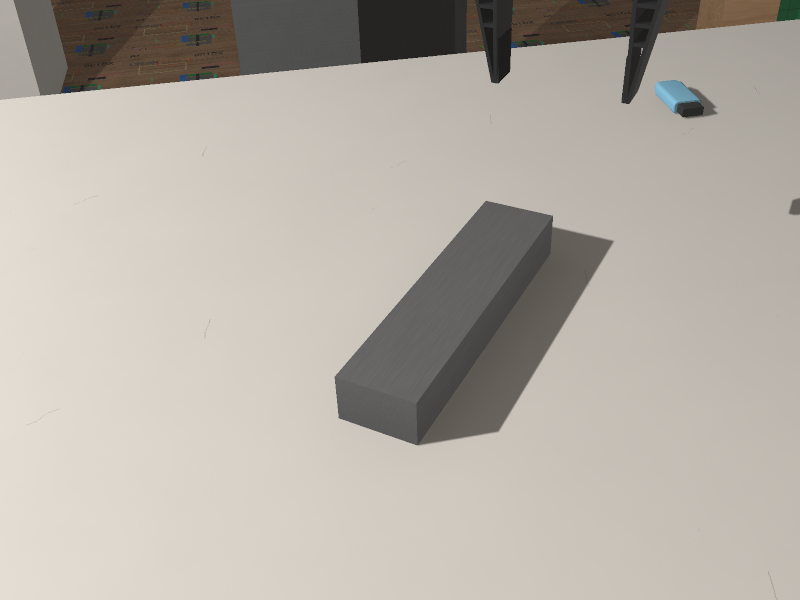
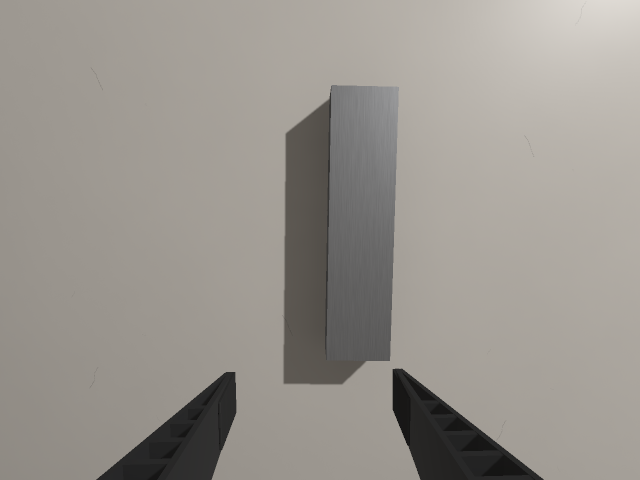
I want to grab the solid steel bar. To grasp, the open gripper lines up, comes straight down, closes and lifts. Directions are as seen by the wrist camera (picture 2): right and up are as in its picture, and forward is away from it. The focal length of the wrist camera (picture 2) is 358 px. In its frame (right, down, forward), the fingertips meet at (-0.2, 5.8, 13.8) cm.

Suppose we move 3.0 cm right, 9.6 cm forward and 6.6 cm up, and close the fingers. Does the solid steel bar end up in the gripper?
Yes.
